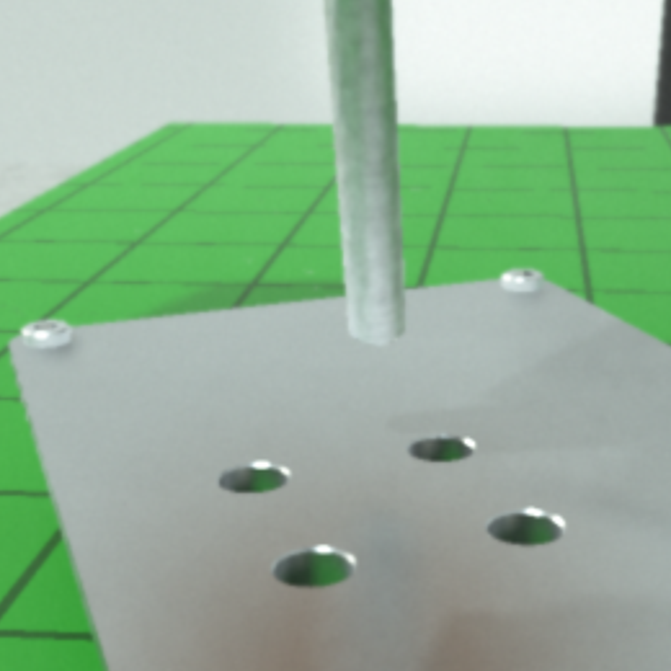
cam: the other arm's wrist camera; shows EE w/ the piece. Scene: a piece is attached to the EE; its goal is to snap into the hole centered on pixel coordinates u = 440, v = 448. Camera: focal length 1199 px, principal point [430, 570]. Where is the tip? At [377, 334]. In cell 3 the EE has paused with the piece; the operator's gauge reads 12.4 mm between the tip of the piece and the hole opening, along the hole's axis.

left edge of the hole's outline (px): [408, 448]
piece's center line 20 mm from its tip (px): [367, 164]
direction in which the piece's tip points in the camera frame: [0.02, 0.74, 0.67]
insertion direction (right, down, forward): [0.00, 0.88, 0.48]
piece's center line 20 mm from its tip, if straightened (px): [373, 150]
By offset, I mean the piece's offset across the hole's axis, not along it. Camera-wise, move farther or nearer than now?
Nearer
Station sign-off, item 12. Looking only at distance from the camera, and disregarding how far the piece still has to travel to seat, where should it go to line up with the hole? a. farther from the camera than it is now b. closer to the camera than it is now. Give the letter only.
b
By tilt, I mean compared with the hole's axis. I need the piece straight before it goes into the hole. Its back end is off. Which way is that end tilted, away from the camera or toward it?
Toward the camera.
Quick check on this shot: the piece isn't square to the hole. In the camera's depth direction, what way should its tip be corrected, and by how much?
Toward the camera, 13.9°
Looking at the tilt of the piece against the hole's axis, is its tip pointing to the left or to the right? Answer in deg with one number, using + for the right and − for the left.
1.4
